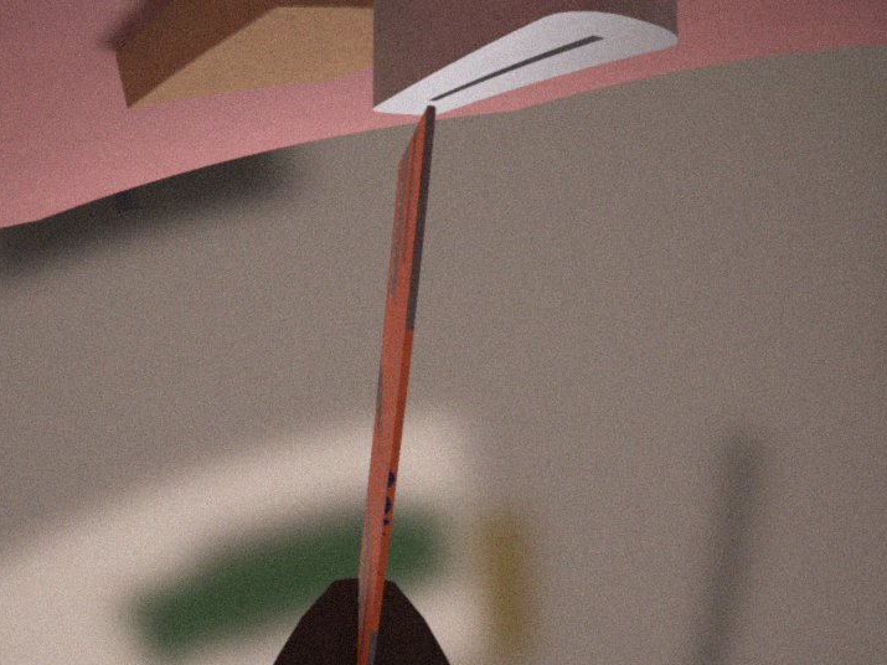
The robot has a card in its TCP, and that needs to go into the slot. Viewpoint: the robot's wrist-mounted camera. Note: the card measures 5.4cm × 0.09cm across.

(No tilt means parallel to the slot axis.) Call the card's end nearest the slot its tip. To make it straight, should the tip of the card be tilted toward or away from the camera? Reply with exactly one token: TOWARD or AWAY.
TOWARD
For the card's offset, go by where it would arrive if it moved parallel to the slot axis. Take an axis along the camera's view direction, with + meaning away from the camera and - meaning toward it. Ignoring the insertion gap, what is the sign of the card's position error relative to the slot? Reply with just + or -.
-
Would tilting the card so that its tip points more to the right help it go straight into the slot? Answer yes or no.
no
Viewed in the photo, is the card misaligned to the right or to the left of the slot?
Left
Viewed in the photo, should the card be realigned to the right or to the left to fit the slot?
Right
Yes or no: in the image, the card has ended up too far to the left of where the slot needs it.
Yes
